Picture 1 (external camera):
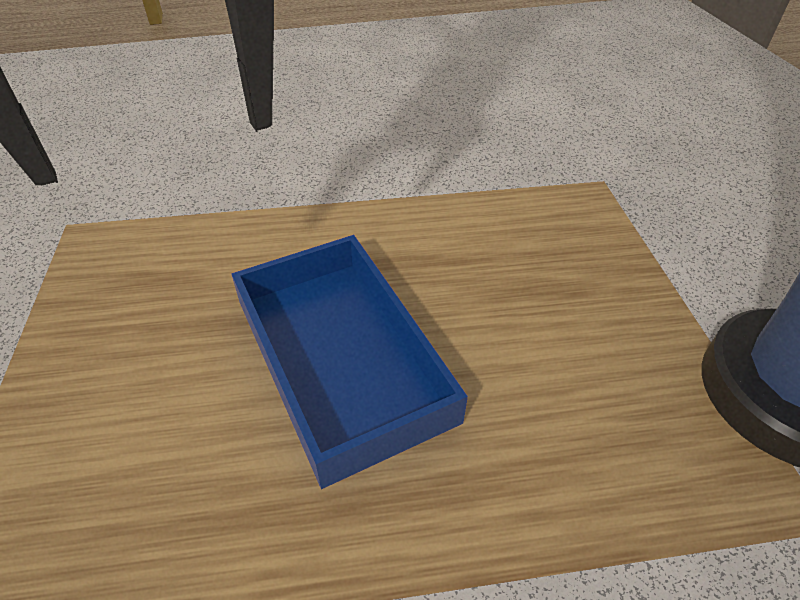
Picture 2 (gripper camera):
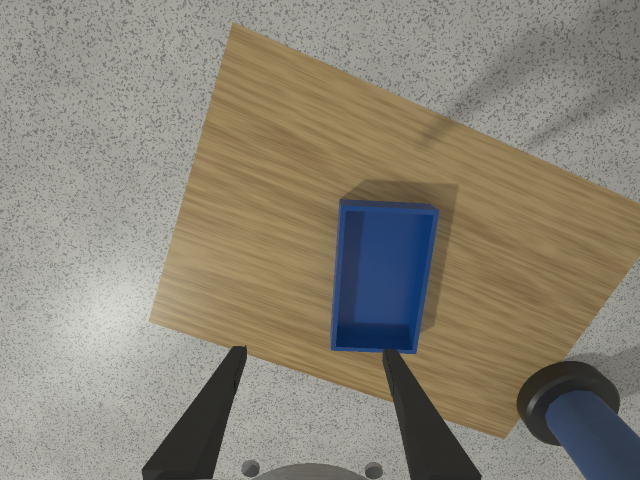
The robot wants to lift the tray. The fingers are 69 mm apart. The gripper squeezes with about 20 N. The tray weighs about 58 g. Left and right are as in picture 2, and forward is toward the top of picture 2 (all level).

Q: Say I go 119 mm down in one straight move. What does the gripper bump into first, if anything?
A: Nothing
